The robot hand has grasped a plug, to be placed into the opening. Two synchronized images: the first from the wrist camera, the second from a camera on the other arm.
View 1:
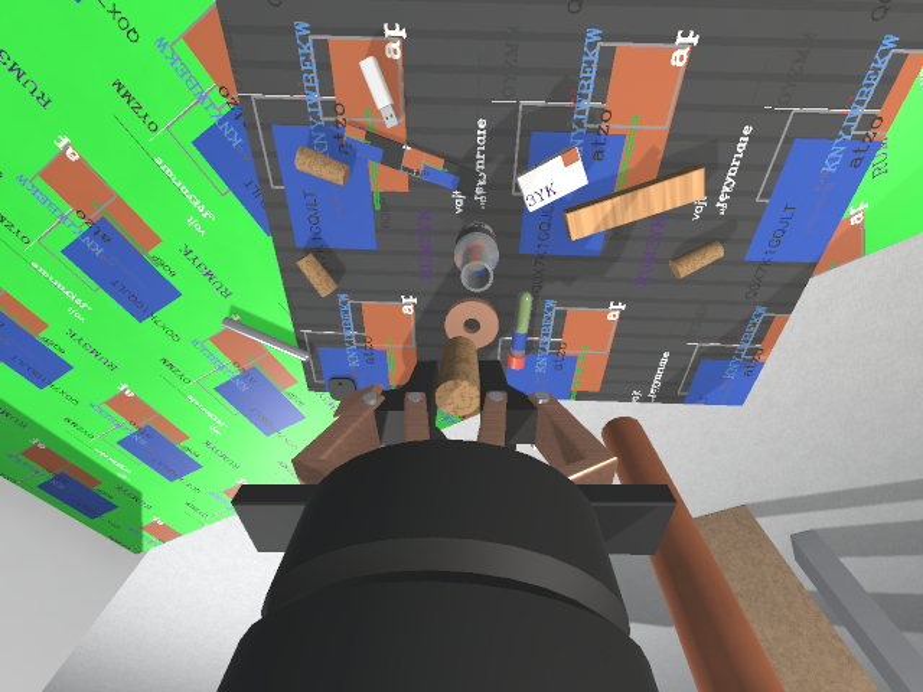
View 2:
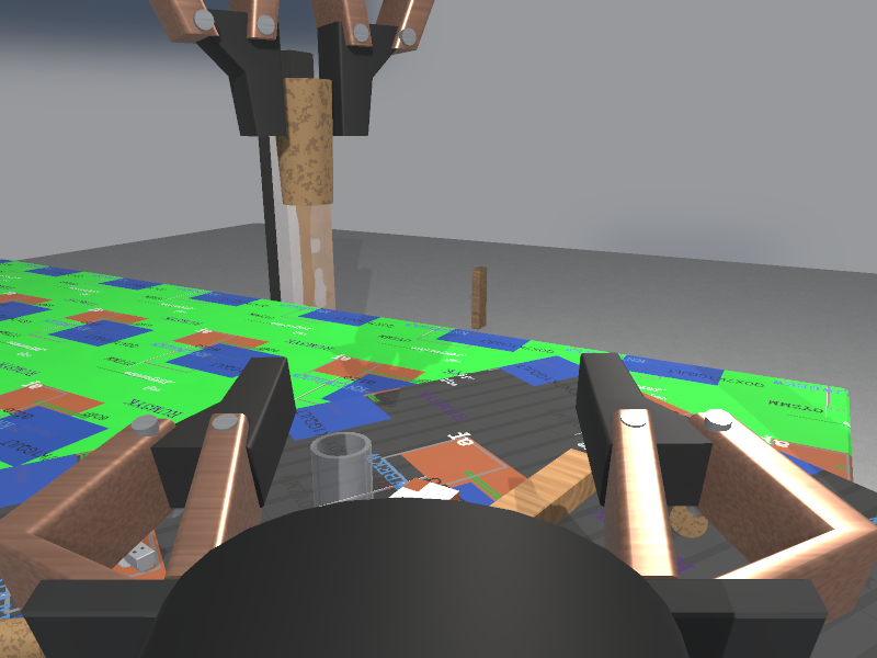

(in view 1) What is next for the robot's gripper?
Move the plug 8.4 mm right and 4.5 mm toward the camera. Then slide it straight in.

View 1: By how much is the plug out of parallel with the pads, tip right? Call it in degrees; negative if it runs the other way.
0
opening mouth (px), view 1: (477, 276)
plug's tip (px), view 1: (460, 350)
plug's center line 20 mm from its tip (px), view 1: (458, 376)
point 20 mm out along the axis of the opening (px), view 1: (477, 288)
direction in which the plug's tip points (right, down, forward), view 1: [0.02, -0.51, 0.86]
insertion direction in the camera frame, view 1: [0.02, -0.51, 0.86]
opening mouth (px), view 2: (341, 444)
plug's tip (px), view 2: (308, 203)
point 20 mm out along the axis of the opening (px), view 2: (338, 389)
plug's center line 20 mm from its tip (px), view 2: (304, 131)
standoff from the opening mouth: 81.5 mm
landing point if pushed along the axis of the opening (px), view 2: (322, 455)
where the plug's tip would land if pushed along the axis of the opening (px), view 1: (463, 283)

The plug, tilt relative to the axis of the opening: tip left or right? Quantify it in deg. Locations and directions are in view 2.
0 degrees
